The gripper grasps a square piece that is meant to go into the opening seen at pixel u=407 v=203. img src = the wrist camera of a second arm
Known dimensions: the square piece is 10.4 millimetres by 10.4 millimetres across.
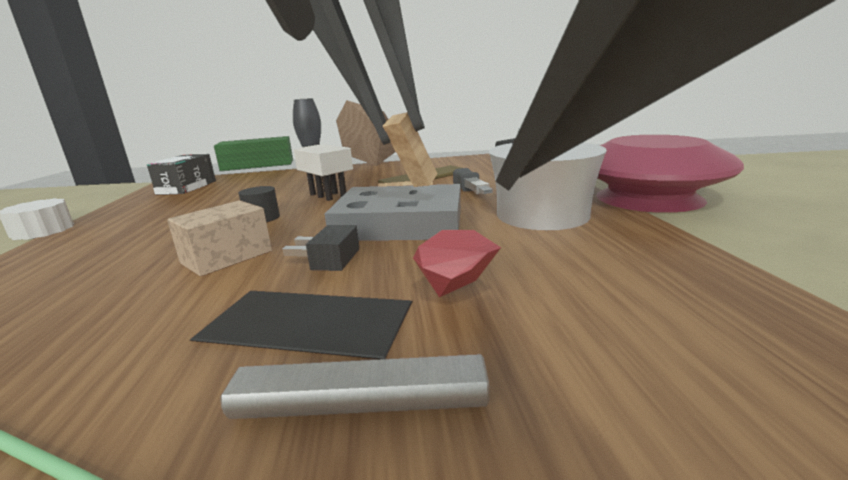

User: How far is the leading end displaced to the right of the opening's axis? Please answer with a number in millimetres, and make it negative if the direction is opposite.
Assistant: 10.5
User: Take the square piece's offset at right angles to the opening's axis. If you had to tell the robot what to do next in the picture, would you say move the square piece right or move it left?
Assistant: I'd say move it left.
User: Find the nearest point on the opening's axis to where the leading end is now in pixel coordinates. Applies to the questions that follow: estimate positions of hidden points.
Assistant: x=406, y=183
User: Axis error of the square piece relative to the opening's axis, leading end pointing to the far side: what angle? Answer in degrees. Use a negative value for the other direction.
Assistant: 16
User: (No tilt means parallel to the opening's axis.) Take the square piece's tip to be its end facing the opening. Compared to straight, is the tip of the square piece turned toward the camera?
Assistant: No
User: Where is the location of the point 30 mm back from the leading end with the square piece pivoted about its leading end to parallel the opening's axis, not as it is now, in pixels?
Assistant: x=422, y=123
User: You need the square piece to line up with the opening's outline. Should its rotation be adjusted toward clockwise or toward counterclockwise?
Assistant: It should be adjusted toward counterclockwise.
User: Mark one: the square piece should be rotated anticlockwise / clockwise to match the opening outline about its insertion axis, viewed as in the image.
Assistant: anticlockwise
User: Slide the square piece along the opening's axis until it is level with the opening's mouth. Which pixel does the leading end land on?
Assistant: x=426, y=200
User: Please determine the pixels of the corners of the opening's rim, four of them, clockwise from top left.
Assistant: x=399, y=200, x=418, y=200, x=416, y=206, x=396, y=206
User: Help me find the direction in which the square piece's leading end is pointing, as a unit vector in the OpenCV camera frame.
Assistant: [0.39, 0.72, 0.57]
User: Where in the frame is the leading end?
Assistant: x=425, y=180
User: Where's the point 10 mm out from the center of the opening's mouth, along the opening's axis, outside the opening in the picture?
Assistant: x=406, y=185
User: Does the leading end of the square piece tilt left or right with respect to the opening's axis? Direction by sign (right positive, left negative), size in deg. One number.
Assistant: 20
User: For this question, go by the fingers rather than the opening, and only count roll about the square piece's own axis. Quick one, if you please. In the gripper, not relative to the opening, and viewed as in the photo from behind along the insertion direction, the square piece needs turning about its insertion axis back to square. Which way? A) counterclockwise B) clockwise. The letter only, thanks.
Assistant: A
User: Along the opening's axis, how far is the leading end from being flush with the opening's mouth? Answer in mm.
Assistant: 11.0 mm
